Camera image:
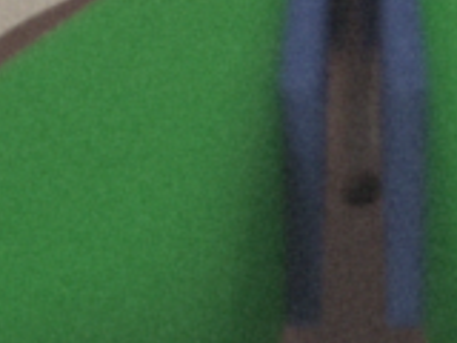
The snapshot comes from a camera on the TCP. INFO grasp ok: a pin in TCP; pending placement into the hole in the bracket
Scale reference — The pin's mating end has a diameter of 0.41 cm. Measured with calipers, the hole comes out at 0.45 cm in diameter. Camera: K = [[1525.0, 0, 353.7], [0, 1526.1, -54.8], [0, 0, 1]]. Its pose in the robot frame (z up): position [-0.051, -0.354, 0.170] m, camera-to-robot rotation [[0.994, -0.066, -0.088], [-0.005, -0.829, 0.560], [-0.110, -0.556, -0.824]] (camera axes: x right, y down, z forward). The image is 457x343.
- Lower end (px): (354, 169)
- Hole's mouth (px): (360, 188)
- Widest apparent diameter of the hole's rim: 42 px
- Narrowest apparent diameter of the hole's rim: 38 px
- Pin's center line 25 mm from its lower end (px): (354, 37)
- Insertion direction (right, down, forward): [0.11, 0.56, 0.82]
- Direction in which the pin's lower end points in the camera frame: [0.00, 0.56, 0.83]
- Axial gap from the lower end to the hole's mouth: 14.8 mm
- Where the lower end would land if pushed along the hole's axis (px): (369, 230)
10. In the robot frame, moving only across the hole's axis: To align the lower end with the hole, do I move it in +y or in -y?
+y
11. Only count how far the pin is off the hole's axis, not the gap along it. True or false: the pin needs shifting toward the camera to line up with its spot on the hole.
False
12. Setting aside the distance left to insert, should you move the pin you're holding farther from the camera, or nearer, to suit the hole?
Farther
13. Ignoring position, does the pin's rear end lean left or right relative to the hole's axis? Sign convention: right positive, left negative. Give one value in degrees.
6.2
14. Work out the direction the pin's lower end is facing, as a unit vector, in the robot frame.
[-0.11, 0.00, -0.99]
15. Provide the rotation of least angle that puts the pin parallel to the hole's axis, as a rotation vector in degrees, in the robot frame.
[0, -6, 0]
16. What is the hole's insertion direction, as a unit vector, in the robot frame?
[0.00, 0.00, -1.00]
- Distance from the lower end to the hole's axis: 5.0 mm
